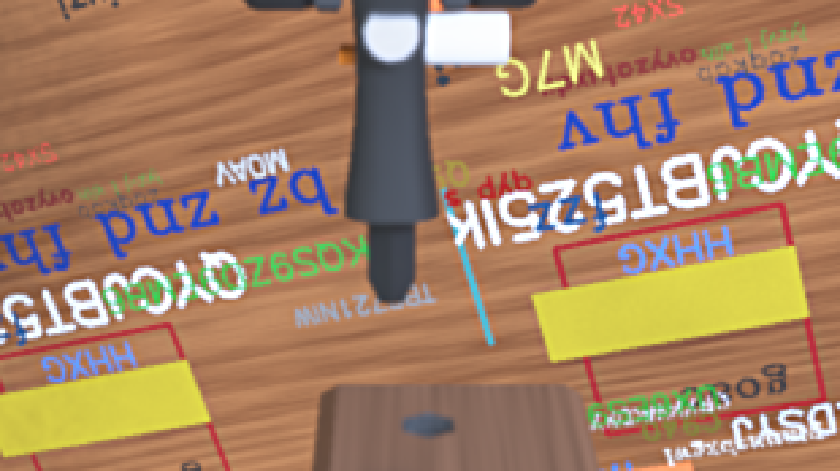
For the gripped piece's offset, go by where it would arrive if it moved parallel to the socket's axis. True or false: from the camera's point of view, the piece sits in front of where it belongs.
False
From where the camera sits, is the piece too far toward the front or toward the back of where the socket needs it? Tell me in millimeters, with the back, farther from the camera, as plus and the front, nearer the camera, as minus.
+6 mm
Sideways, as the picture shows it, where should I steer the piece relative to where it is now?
Further right
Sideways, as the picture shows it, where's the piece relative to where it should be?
Too far left
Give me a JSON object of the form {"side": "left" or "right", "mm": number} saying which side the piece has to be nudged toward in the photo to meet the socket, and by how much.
{"side": "right", "mm": 3}
